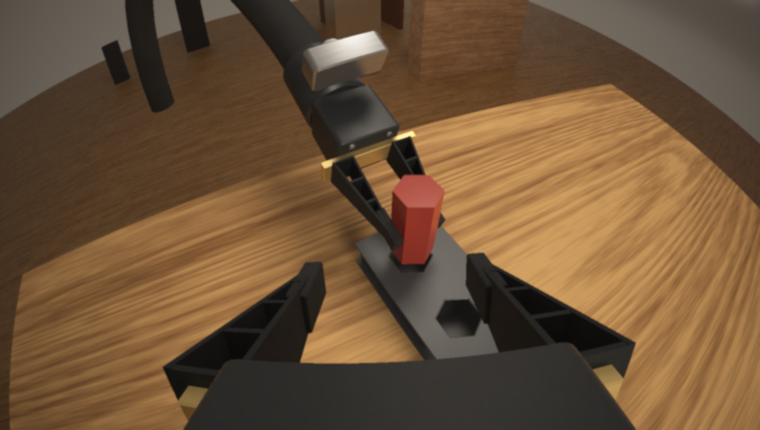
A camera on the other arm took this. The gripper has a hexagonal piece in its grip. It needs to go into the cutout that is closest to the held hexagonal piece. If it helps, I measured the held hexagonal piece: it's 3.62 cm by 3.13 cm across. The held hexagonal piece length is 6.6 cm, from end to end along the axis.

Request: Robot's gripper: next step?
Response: It's lined up and straight, so guide it straight in.
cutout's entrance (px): (410, 255)
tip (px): (411, 248)
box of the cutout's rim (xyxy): [390, 240, 430, 271]
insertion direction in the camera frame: [-0.01, 0.67, 0.74]
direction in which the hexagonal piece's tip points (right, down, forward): [-0.01, 0.67, 0.74]
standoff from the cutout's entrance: 10.7 mm
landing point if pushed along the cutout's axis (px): (410, 255)
